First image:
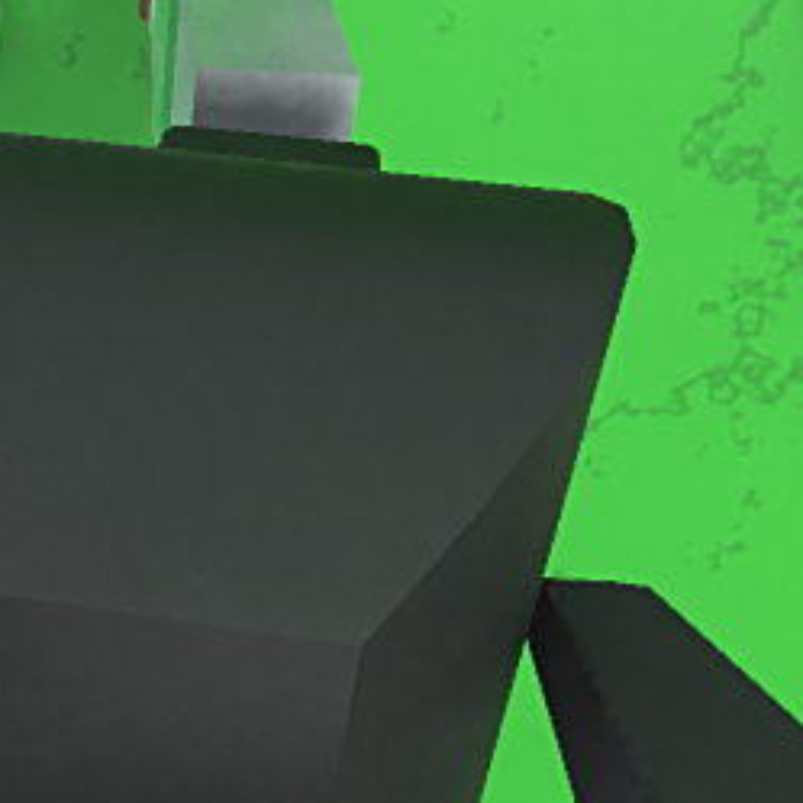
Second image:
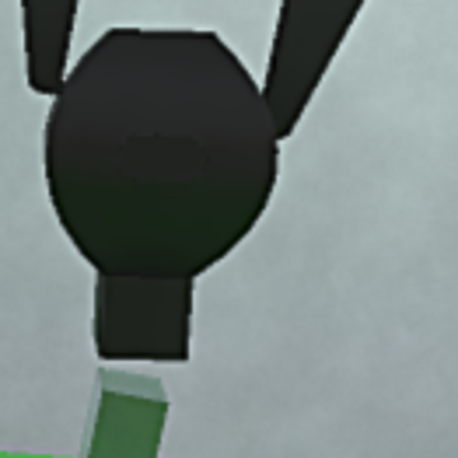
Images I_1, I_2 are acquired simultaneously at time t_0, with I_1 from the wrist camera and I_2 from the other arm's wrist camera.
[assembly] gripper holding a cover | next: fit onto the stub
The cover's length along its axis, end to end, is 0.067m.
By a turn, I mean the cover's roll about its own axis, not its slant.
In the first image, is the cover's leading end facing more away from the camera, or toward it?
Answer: Away
